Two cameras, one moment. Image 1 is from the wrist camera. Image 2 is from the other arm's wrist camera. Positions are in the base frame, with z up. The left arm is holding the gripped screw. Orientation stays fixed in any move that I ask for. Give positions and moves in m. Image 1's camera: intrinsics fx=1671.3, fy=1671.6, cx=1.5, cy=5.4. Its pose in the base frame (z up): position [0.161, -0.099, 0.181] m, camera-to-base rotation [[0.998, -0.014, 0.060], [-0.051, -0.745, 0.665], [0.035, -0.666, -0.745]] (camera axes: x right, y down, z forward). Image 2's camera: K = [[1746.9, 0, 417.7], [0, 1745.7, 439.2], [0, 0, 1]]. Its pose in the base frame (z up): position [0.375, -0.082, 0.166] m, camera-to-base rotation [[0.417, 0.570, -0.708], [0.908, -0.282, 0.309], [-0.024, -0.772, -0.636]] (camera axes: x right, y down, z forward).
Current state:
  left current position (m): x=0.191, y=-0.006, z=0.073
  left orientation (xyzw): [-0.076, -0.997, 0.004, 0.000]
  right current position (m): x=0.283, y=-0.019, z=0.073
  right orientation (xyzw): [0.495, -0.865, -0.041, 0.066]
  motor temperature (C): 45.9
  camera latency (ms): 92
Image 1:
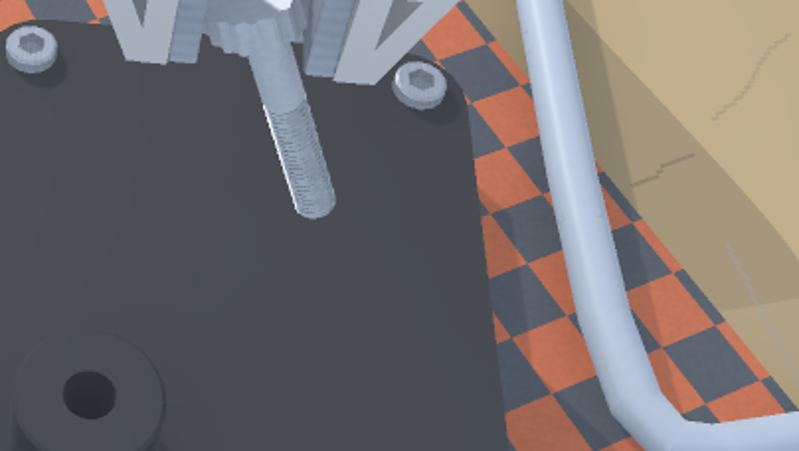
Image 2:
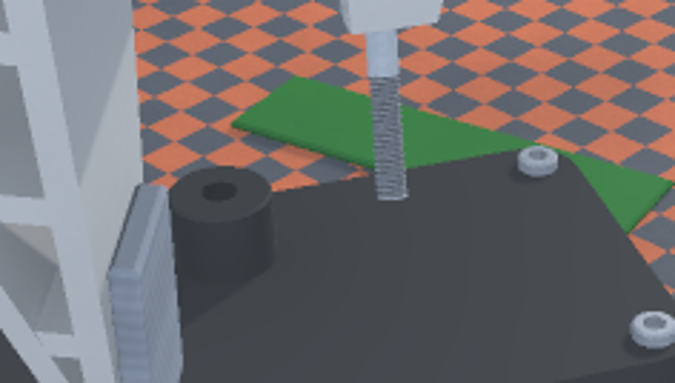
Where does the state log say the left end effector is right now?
x=0.191, y=-0.006, z=0.073

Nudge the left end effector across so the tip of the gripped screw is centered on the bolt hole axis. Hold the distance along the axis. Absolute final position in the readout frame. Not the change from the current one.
x=0.168, y=-0.022, z=0.073

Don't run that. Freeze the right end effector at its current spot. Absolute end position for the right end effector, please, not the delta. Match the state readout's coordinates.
x=0.283, y=-0.019, z=0.073
